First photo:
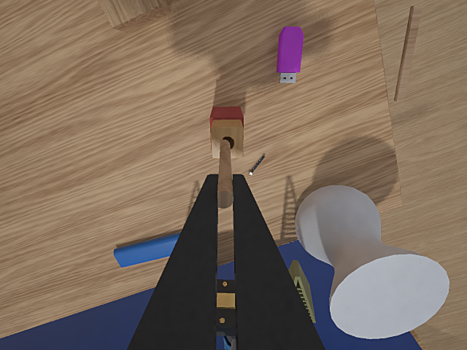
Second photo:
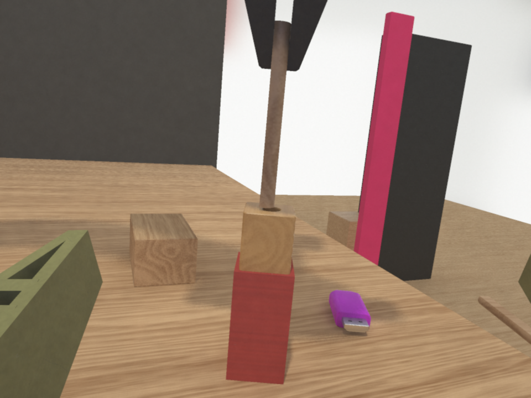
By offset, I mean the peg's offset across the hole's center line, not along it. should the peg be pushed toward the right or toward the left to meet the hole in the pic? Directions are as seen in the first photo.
toward the right
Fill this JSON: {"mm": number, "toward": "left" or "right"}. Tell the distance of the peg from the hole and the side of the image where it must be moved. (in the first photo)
{"mm": 2, "toward": "right"}
